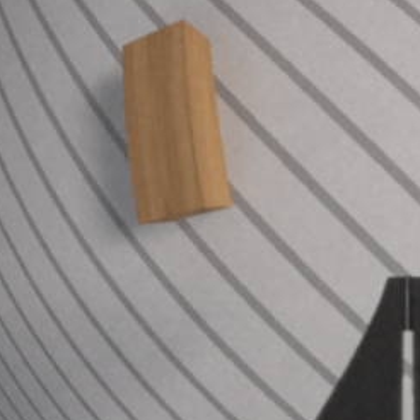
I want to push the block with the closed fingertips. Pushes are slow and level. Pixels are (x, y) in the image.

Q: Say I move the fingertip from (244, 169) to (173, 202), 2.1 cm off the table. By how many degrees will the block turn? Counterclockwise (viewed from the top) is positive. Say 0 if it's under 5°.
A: -28

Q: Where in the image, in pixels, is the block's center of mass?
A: (172, 124)

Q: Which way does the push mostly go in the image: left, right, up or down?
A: left
